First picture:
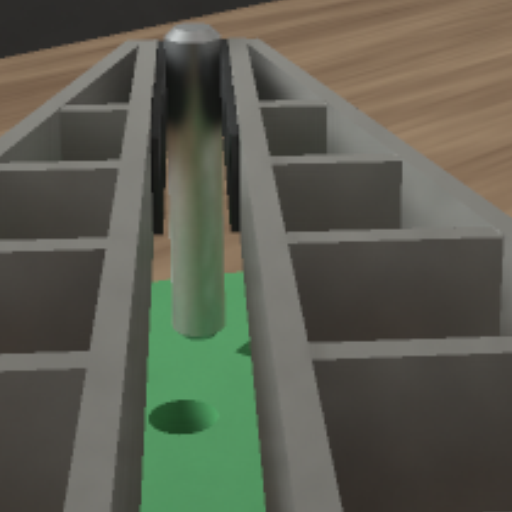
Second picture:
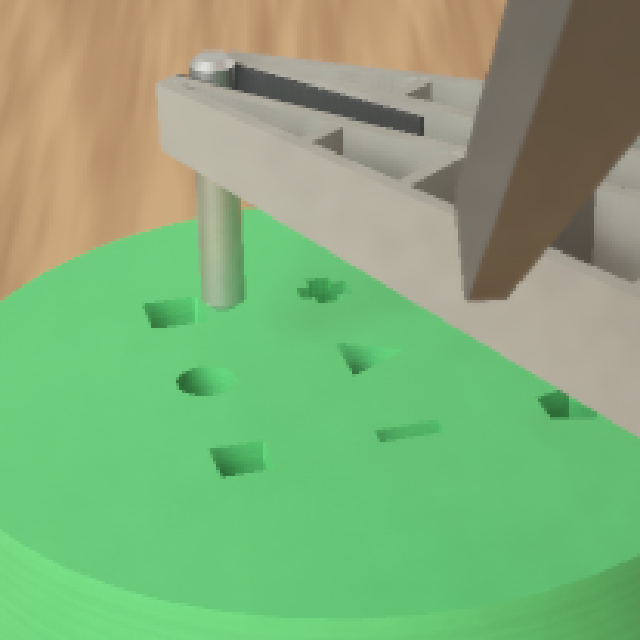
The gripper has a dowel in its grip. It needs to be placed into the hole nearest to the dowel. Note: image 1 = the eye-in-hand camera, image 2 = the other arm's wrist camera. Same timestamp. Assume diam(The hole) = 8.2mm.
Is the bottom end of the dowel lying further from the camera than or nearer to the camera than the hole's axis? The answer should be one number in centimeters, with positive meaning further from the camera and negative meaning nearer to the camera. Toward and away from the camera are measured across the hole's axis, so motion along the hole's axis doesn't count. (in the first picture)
-0.22

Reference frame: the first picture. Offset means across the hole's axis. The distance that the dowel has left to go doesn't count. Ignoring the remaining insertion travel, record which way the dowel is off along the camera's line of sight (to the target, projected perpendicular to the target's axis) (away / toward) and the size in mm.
Toward, 2.2 mm

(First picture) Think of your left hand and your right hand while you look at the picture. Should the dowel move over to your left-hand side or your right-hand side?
It should move over to the left-hand side.
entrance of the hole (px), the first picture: (183, 416)
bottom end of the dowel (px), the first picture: (199, 332)
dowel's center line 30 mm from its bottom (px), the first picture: (193, 80)
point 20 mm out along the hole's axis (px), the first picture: (179, 260)
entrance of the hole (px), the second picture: (206, 380)
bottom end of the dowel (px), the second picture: (224, 303)
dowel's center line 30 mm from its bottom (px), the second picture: (213, 99)
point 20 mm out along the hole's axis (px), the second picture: (199, 251)
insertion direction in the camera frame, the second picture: [0.03, 0.90, 0.44]
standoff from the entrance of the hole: 1.19 cm
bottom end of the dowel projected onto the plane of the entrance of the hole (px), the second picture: (228, 379)
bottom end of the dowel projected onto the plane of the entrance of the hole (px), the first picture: (201, 425)

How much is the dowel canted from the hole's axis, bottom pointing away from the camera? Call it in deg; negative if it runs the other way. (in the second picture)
0
